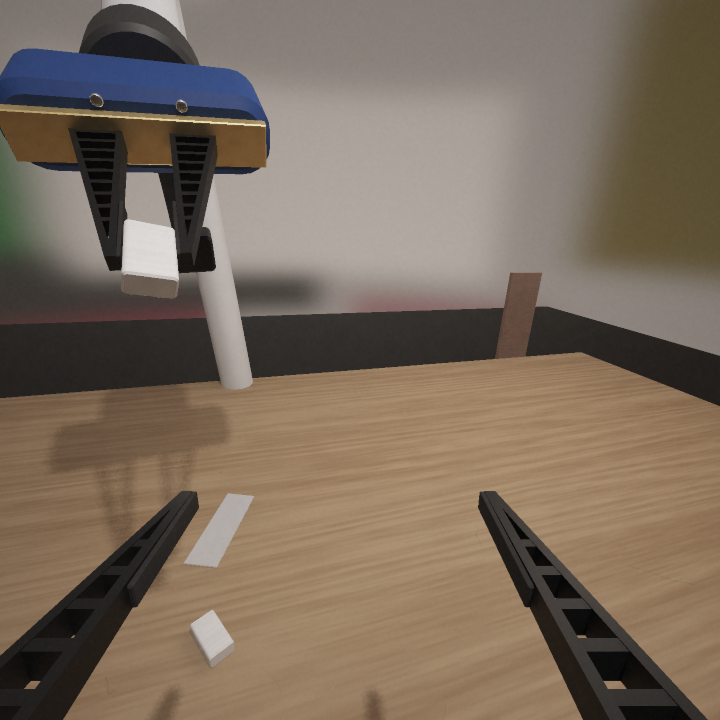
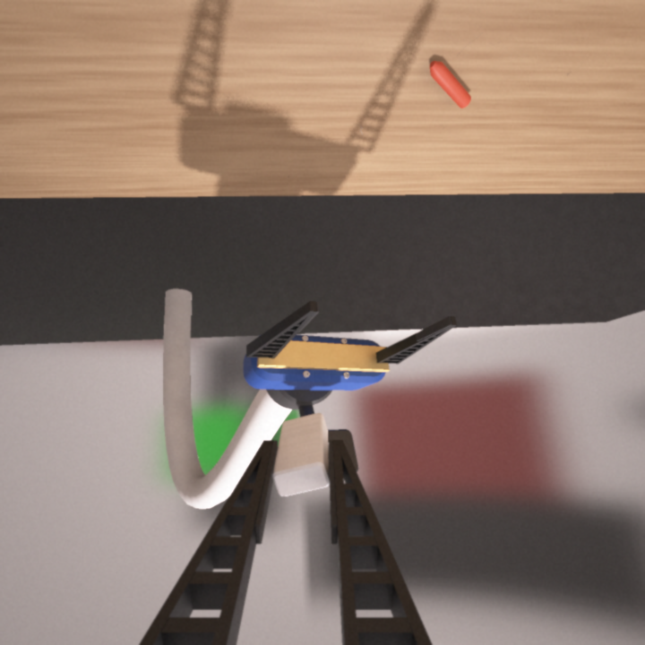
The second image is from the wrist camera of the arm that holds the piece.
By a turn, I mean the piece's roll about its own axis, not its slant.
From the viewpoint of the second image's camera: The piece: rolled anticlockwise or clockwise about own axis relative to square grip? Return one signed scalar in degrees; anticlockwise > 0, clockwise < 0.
+16
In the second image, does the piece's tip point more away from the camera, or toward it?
Away
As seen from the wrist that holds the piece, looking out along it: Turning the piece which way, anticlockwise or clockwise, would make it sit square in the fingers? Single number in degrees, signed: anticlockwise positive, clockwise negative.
-16
